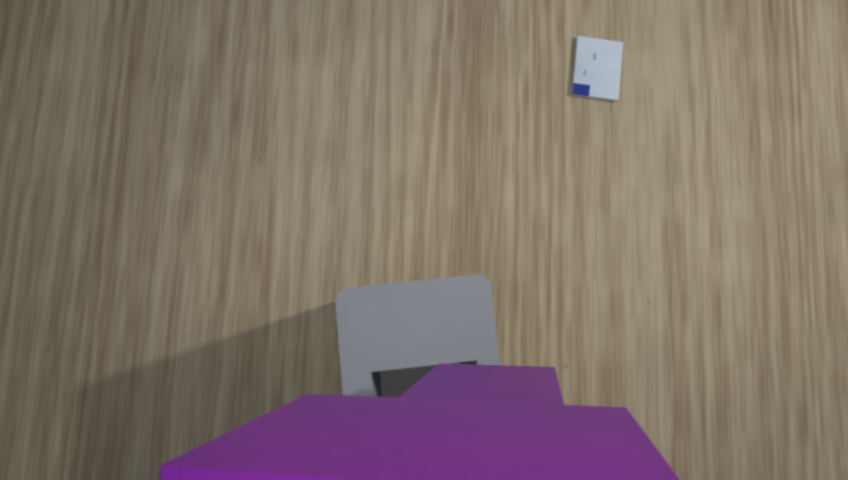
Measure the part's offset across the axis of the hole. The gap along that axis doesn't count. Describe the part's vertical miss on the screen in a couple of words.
Too far up
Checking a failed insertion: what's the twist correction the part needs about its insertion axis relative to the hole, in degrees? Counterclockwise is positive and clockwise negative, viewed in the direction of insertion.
6°
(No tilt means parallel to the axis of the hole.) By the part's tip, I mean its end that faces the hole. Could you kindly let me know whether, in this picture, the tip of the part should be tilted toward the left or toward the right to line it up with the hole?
The tip should be tilted toward the left.
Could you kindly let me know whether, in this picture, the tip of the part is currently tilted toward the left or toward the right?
The tip is tilted toward the right.
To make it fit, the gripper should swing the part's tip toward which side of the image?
Left
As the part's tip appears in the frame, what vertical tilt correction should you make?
Tip tilted down
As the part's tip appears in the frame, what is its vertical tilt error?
Tip tilted up
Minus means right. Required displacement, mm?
20.0 mm
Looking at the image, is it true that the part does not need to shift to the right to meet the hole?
Yes
